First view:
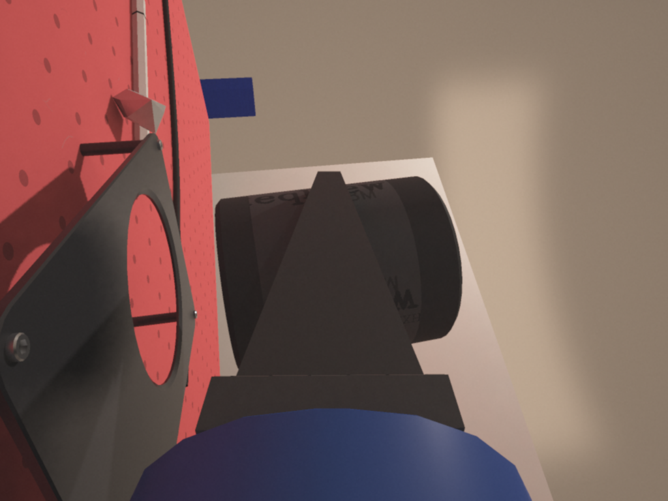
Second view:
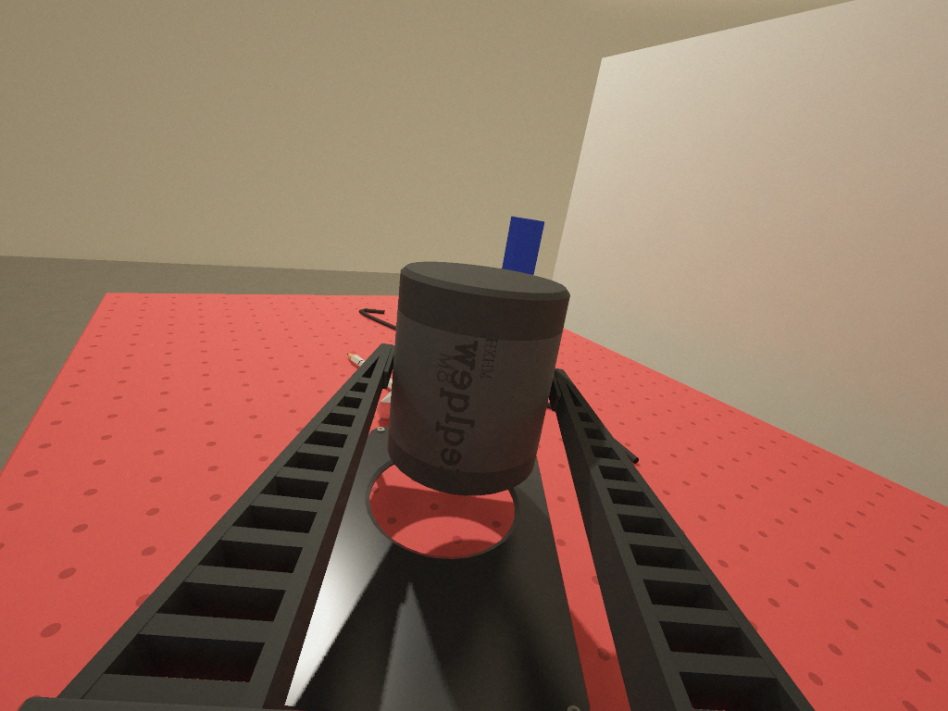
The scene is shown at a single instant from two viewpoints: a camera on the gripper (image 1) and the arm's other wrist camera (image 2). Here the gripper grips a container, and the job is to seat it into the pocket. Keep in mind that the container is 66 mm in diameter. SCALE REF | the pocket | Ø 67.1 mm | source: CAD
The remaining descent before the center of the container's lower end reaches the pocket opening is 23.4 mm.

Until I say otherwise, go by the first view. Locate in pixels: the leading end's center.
(229, 286)
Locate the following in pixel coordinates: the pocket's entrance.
(160, 287)
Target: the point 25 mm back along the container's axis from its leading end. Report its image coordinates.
(294, 276)
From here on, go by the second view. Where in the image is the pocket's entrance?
(444, 494)
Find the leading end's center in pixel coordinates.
(461, 450)
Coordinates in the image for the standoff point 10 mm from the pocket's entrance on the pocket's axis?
(447, 477)
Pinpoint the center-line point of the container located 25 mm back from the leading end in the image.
(468, 400)
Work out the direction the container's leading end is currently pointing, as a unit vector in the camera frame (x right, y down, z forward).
[-0.14, 0.94, 0.31]
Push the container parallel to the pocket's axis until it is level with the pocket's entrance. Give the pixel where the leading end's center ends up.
(454, 491)
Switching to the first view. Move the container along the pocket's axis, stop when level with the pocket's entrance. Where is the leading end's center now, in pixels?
(164, 294)
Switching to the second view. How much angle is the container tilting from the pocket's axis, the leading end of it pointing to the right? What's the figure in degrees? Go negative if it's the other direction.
1
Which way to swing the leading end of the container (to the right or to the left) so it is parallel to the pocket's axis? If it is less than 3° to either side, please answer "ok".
ok
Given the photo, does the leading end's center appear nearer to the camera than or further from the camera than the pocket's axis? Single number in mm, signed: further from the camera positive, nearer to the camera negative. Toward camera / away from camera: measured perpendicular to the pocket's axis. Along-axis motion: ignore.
3.0
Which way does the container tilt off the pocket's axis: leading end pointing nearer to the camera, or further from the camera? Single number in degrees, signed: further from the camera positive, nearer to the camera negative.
-2
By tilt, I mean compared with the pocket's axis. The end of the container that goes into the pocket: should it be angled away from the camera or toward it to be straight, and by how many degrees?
Away from the camera, 2°
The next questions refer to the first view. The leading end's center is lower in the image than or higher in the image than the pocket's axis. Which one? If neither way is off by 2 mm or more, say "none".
lower
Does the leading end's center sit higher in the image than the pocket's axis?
no
